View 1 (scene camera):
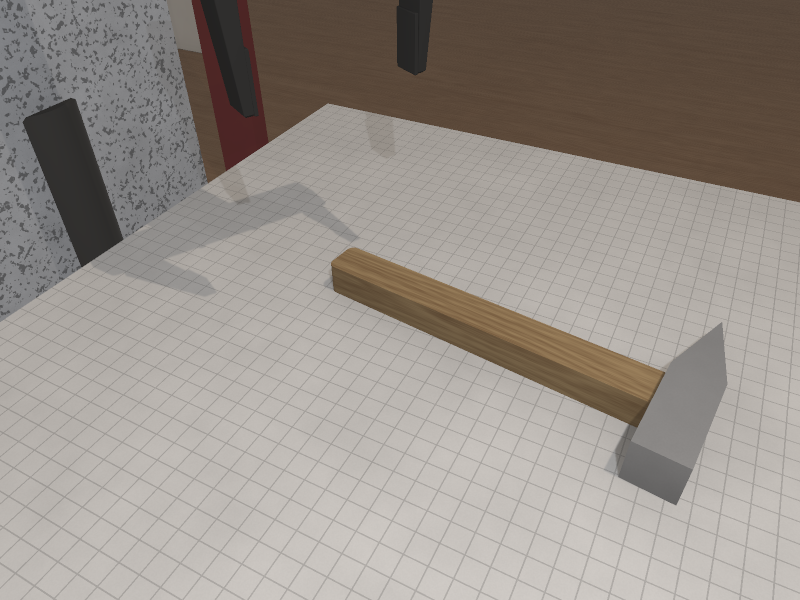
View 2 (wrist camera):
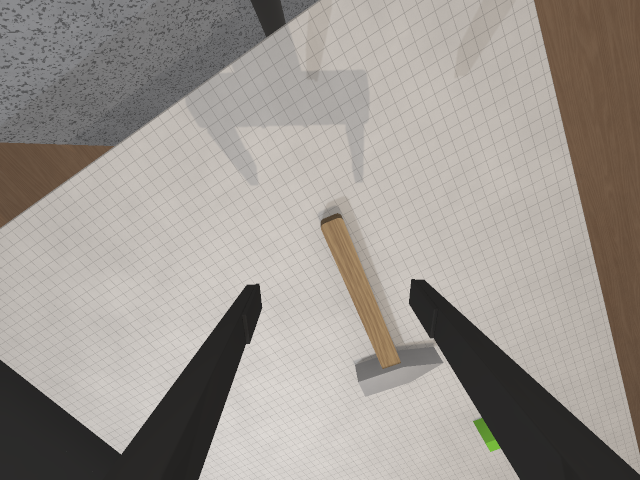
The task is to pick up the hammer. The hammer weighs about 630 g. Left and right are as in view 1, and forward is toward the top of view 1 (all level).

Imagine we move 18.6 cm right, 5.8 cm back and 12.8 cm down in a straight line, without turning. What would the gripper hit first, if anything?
The hammer
